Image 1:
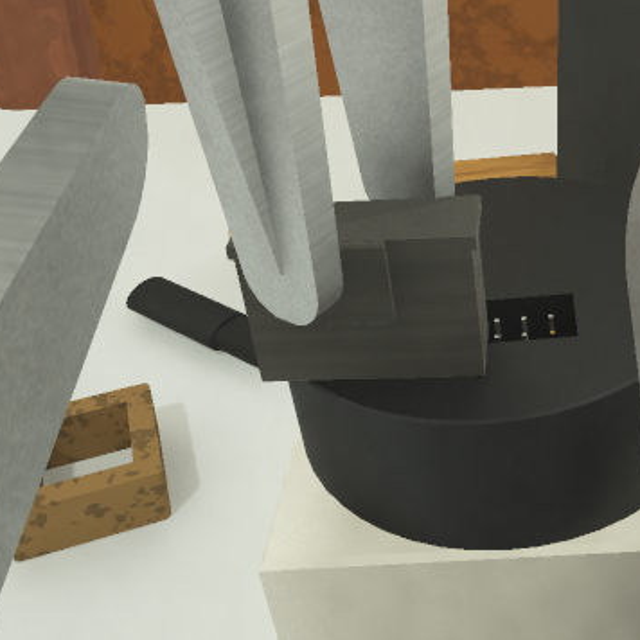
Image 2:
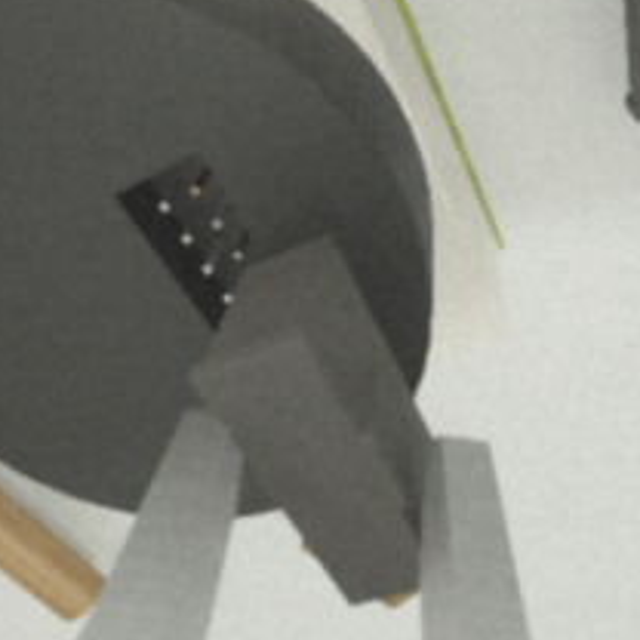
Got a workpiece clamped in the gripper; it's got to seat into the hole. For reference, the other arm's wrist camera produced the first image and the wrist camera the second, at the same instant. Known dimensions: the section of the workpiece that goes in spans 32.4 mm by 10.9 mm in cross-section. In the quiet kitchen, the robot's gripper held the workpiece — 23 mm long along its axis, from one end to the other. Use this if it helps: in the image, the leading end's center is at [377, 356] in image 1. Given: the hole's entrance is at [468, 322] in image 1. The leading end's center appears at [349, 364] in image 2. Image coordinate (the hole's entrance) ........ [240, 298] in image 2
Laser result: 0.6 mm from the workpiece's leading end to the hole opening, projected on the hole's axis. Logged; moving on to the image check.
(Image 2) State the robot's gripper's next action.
Twist the workpiece 2° counterclockwise, as seen from its tail end. Shift the workpiece 14.6 mm left and 4.6 mm toward the camera. Then guide it straight in.

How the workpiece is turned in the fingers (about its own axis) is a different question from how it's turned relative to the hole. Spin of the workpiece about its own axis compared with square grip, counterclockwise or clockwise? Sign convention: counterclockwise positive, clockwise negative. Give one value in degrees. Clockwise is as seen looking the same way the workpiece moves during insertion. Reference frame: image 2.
31
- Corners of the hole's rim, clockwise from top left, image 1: [368, 310], [572, 293], [577, 336], [359, 352]
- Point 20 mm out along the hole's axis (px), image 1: [451, 208]
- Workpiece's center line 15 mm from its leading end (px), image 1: [363, 270]
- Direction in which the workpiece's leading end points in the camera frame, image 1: [0.10, 0.90, 0.42]
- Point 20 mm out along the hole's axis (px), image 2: [200, 402]
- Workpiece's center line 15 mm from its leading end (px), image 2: [337, 440]
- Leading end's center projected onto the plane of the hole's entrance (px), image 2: [350, 361]
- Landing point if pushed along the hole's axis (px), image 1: [378, 359]

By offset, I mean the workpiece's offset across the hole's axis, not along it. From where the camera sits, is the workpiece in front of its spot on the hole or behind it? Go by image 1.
in front

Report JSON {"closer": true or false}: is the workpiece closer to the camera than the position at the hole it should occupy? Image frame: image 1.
{"closer": true}
